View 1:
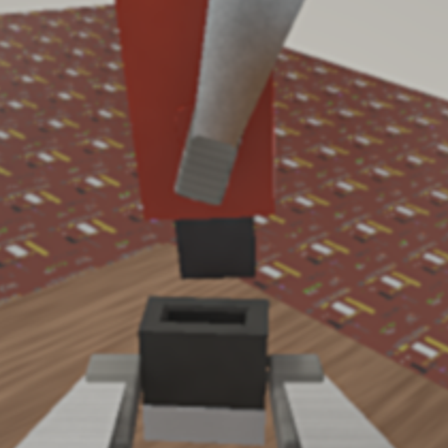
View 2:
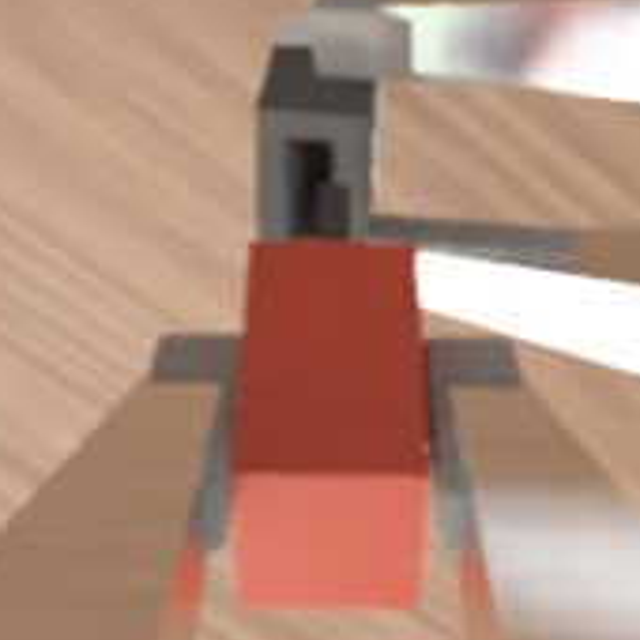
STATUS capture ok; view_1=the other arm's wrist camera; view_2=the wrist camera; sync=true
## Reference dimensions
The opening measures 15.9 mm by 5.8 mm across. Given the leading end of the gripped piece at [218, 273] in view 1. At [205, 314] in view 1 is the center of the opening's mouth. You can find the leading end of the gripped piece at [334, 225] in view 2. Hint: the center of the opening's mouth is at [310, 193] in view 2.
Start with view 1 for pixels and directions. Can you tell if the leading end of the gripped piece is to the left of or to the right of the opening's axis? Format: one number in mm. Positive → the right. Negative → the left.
3
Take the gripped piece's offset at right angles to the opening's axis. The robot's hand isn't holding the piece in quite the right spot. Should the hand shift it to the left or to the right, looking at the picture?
It should shift it to the left.
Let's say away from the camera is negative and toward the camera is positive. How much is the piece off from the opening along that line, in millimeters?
+5 mm
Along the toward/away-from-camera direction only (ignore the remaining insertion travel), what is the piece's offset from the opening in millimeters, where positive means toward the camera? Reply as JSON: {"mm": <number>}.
{"mm": 5}
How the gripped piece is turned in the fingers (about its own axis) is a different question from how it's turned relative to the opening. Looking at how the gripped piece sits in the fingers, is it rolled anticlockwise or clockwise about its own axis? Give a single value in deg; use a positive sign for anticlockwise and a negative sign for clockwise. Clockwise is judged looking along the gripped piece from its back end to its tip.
0
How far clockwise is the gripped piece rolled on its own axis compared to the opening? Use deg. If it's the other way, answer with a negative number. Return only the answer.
0
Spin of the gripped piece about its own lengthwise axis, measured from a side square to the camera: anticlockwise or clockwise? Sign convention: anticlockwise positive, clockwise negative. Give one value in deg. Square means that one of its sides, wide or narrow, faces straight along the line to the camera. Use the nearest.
-6
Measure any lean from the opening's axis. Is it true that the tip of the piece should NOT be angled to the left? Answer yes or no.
no
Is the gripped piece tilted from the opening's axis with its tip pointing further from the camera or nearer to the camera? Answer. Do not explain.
Further
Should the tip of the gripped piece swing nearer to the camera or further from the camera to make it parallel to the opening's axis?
Nearer
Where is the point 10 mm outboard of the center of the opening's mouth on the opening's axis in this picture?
[205, 268]
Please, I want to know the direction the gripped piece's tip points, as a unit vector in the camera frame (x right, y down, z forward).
[0.08, 0.79, 0.61]
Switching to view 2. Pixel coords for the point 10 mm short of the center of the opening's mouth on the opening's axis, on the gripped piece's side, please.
[301, 236]
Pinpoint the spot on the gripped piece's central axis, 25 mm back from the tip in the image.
[332, 361]
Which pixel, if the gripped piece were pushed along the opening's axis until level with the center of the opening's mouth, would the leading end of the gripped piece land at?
[343, 177]
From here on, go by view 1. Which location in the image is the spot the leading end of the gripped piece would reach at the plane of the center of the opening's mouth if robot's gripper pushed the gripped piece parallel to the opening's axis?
[218, 325]
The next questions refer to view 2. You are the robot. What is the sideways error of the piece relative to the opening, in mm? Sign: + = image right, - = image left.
+4 mm
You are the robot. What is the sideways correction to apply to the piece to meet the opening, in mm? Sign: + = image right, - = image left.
-4 mm
